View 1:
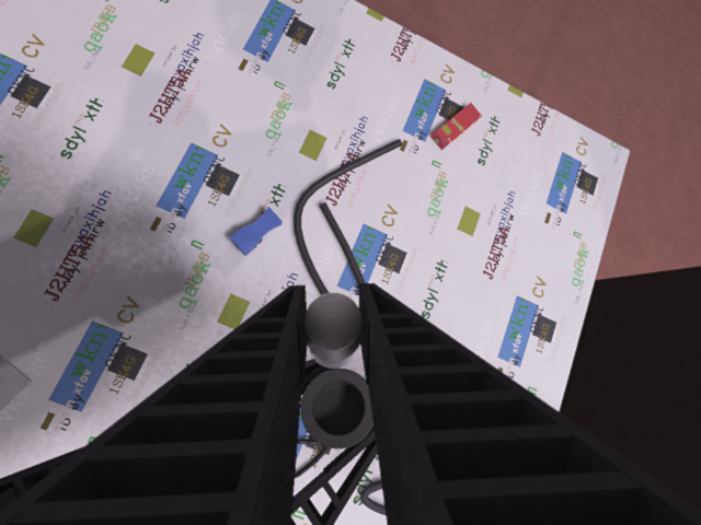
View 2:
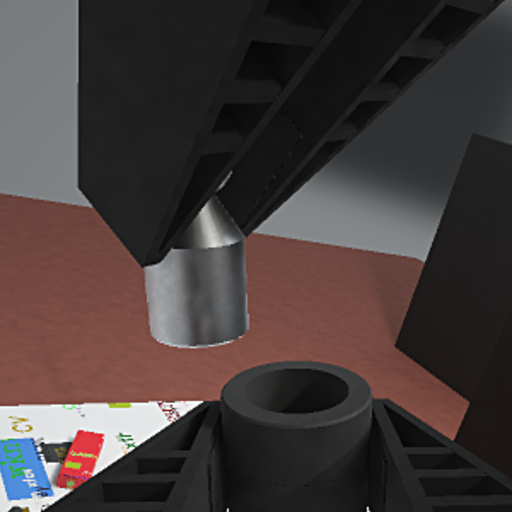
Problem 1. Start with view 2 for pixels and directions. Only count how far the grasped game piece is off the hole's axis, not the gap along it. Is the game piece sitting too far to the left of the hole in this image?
Yes
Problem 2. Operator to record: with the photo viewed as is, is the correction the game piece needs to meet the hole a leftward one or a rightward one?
Rightward
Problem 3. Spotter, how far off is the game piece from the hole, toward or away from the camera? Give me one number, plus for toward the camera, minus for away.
-12.3 mm
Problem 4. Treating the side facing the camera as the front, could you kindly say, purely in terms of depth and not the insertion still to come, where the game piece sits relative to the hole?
Behind it
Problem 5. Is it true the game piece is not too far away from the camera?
No
